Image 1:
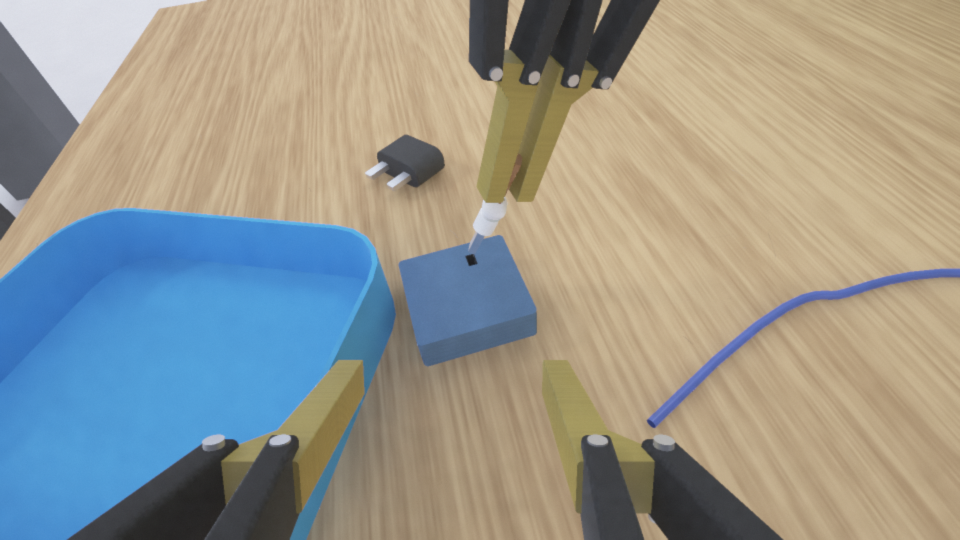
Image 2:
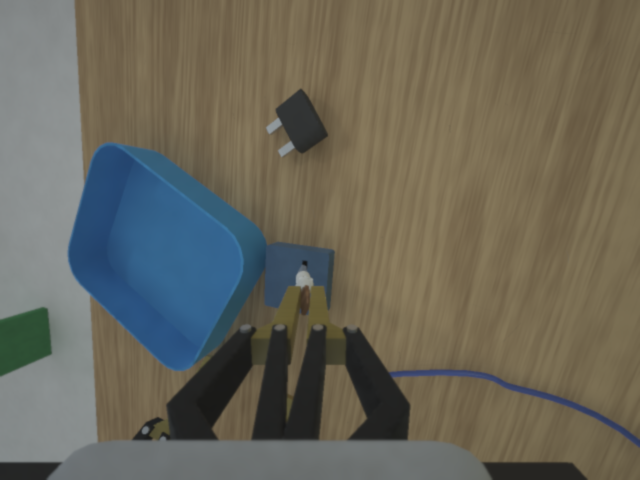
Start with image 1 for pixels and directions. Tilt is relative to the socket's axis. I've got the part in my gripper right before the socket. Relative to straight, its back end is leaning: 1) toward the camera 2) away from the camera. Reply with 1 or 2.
1

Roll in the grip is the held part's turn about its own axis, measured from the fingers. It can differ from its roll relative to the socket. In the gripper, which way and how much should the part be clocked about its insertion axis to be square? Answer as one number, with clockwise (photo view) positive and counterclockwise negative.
-27.4°

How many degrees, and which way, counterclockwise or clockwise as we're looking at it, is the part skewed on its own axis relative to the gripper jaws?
27.4 degrees clockwise

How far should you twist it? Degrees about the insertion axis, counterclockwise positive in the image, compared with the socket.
+24.1

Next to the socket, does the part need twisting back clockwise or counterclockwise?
counterclockwise

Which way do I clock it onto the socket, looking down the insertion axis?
Counterclockwise

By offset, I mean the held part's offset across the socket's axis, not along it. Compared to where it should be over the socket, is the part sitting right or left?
right

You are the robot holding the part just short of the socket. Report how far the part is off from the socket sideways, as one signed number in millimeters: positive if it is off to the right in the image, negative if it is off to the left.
+1.2 mm

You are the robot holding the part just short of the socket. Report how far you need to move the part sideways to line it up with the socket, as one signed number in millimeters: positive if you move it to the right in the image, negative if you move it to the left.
-1.2 mm

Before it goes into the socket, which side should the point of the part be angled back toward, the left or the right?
It should be angled back toward the right.

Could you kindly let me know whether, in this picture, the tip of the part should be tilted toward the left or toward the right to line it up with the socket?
The tip should be tilted toward the right.
